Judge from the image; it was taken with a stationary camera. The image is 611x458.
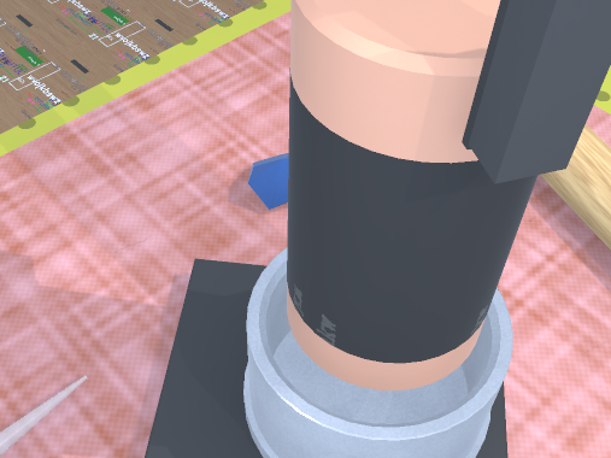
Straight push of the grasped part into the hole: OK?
Yes. It's lined up and straight, so guide it straight in.

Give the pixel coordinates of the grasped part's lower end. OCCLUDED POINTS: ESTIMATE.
[382, 310]

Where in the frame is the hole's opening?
[378, 319]

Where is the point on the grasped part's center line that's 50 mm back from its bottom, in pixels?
[405, 185]

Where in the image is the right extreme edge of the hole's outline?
[493, 340]

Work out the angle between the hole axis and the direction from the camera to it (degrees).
36°

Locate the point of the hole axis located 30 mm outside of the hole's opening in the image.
[391, 250]

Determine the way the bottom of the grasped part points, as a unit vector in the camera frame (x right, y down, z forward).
[0.00, 0.61, 0.79]

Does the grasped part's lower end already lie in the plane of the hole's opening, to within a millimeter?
Yes

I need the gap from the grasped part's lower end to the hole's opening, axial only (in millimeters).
0 mm

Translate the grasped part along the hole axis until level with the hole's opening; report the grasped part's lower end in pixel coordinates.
[382, 310]

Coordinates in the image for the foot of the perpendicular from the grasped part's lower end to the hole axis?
[379, 318]

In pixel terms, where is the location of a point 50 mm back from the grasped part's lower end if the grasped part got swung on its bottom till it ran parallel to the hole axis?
[405, 184]
